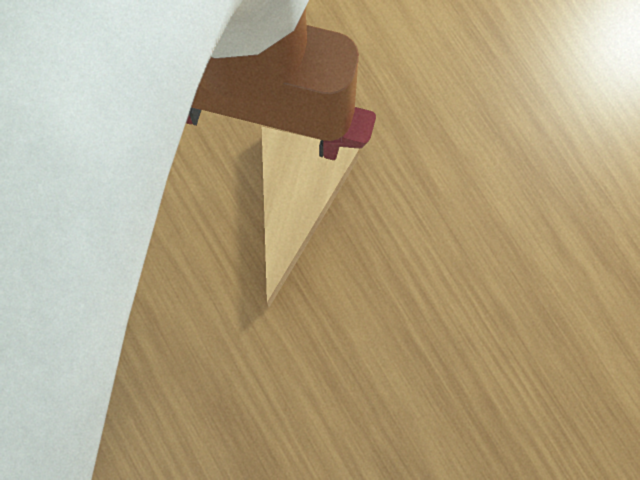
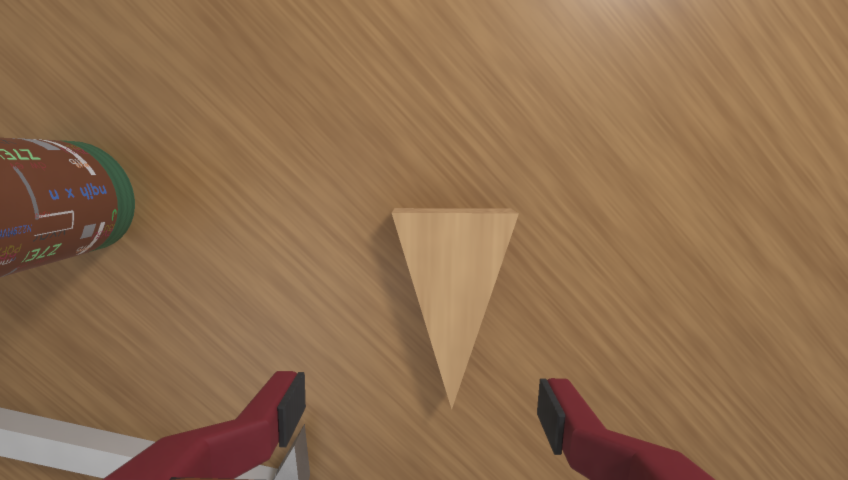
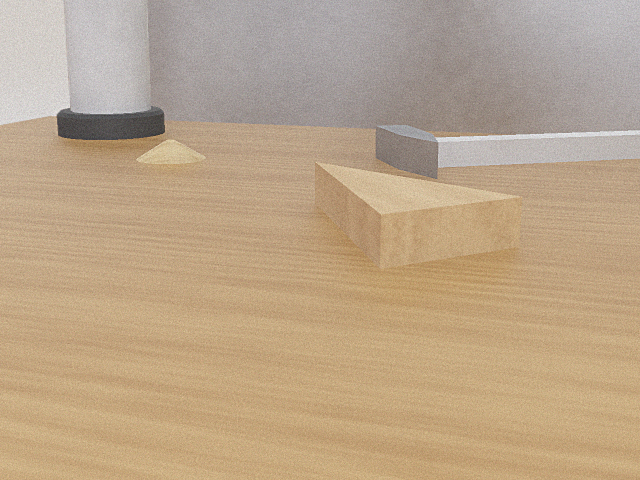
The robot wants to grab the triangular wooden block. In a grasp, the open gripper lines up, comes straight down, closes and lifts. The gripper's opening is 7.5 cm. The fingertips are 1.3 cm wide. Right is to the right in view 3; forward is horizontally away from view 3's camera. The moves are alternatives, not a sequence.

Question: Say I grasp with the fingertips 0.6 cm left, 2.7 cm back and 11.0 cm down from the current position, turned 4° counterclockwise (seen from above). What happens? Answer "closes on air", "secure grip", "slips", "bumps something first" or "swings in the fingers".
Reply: closes on air

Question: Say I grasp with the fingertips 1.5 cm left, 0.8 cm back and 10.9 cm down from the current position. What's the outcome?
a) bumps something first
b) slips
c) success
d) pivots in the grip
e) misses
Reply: e

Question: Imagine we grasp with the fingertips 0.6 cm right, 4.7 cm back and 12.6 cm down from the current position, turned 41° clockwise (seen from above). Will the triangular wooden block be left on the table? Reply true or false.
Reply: true

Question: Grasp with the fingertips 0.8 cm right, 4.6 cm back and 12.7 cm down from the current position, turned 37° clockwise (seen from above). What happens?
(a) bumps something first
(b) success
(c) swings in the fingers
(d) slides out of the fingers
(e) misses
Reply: a

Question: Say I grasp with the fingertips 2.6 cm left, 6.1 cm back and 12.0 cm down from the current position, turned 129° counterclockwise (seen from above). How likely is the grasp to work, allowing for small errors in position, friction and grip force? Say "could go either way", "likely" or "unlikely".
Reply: could go either way
